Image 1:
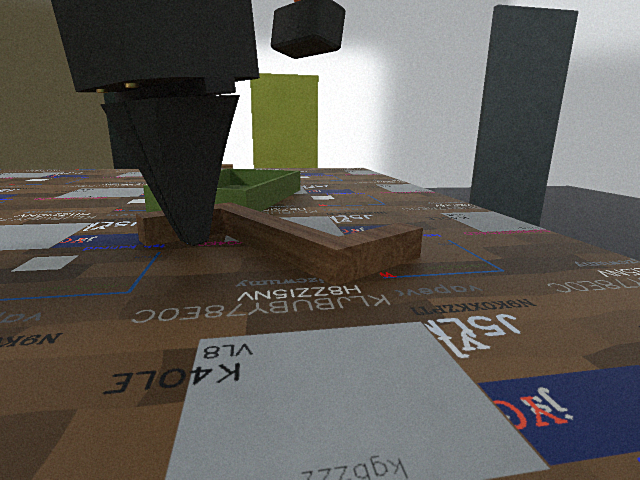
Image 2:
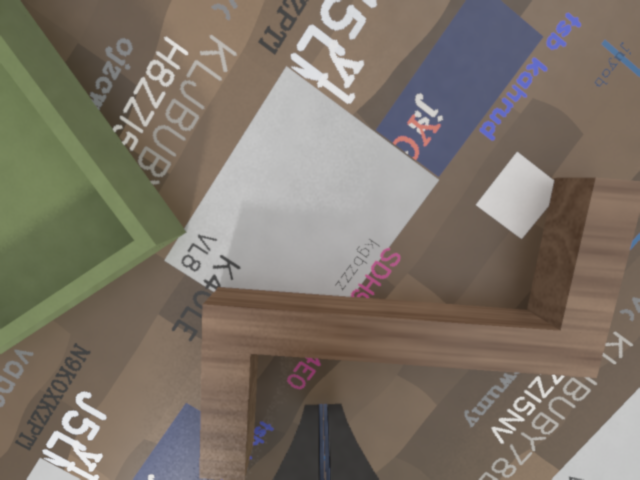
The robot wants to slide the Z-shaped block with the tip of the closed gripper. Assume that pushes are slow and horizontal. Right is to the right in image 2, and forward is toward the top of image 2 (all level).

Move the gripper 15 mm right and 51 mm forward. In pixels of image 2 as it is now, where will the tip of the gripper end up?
(371, 272)

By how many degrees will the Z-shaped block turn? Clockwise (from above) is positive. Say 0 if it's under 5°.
18

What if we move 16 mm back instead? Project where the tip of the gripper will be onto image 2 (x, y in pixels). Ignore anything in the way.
(323, 454)
